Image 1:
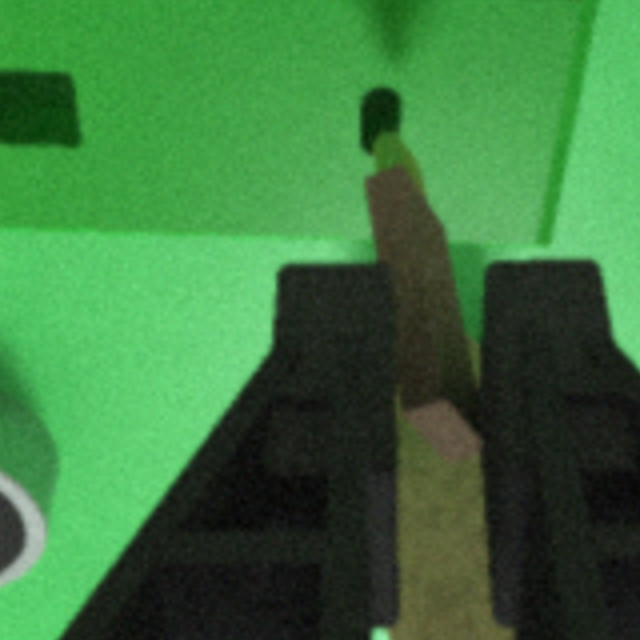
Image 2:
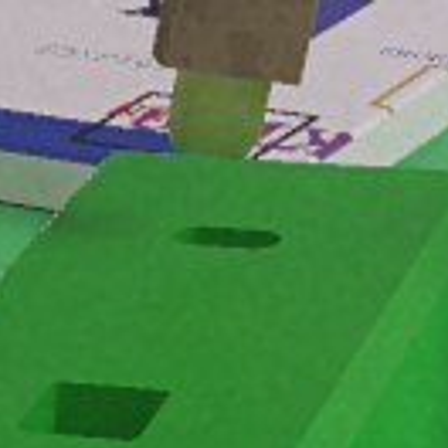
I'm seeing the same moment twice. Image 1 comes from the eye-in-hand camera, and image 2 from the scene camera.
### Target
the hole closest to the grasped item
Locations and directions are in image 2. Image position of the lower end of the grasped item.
(209, 151)
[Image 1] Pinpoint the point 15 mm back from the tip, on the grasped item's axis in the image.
(422, 298)
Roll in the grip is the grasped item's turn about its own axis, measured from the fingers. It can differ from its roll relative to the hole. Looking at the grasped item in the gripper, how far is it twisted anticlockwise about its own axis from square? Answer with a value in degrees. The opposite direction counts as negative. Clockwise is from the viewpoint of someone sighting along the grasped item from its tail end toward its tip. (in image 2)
22
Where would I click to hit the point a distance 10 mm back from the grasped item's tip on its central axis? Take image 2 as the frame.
(239, 5)
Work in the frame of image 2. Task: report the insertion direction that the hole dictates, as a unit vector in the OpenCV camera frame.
[0.05, 0.86, 0.50]
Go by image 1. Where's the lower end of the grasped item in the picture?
(395, 150)
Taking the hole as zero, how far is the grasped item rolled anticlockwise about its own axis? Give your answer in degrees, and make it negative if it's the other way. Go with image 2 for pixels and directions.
27
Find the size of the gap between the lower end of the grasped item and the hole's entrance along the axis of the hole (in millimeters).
6
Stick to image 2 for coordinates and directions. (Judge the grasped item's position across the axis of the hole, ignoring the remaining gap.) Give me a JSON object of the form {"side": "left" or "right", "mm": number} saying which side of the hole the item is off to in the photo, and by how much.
{"side": "left", "mm": 1}
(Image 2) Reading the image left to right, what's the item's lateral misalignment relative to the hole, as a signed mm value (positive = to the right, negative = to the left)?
-1 mm
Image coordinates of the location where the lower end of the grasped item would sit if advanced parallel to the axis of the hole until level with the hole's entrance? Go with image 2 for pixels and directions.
(211, 230)
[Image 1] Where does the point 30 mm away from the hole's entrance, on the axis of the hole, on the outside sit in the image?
(388, 375)
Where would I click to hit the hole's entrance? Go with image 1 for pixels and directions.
(380, 122)
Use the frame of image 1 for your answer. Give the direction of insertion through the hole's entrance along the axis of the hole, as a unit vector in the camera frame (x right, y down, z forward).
[-0.03, -0.76, 0.65]
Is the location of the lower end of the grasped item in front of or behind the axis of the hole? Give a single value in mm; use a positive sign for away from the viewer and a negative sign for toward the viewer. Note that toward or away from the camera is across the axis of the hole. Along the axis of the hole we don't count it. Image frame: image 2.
1
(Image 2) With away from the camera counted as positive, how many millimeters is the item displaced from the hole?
1 mm
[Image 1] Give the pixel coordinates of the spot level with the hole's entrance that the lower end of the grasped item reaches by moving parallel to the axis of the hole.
(393, 109)
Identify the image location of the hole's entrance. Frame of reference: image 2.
(227, 237)
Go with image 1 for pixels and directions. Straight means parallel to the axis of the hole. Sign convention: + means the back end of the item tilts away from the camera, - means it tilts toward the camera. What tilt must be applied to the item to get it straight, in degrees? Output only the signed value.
-12
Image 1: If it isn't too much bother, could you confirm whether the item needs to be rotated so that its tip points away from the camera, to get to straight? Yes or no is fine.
Yes
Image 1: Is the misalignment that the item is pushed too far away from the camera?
No
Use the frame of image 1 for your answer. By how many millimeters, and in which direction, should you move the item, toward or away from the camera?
1 mm away from the camera
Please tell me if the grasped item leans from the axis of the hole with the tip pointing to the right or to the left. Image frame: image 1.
left
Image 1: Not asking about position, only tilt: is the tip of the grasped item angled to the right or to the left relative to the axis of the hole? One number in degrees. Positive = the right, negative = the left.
-6
